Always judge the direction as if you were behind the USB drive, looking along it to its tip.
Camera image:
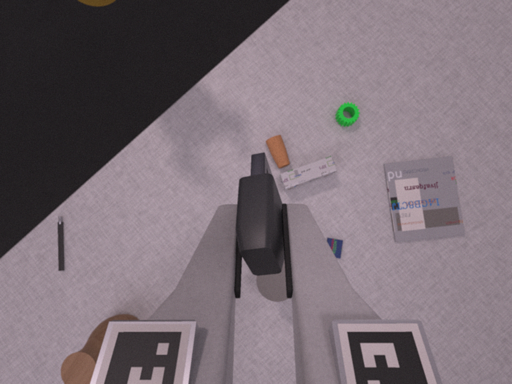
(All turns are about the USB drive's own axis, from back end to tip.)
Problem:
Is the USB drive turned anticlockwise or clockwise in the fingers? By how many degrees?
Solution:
14° anticlockwise
